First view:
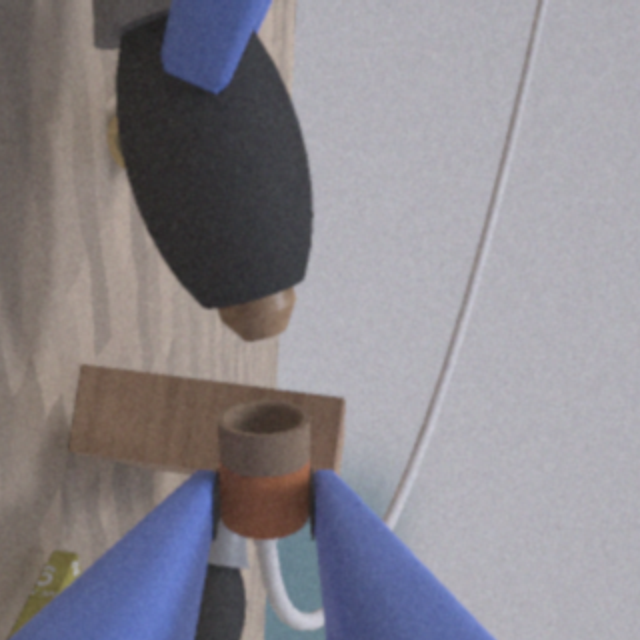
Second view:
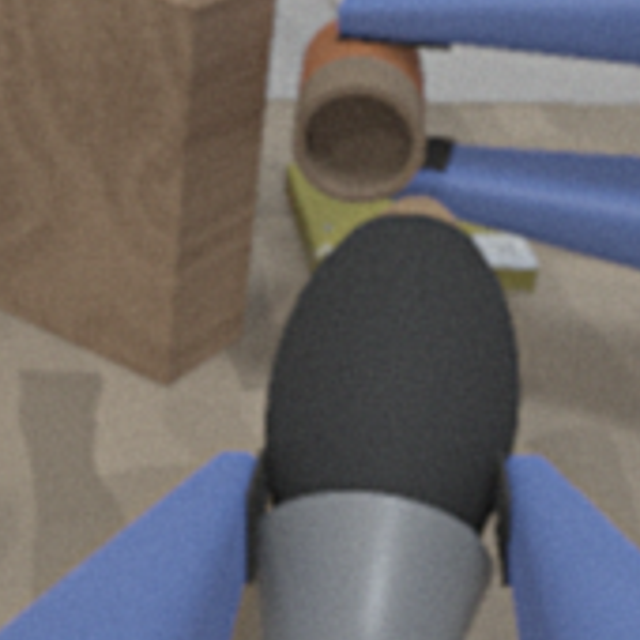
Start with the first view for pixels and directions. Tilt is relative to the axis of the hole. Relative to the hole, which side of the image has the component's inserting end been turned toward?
Right

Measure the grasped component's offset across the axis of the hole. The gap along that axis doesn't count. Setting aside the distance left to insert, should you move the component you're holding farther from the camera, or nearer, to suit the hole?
Farther

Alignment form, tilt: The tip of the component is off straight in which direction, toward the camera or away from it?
The tip is off straight by 6.0° toward the camera.

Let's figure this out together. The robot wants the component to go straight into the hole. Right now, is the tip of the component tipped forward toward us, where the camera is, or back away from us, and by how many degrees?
Forward toward us, 6.0 degrees.
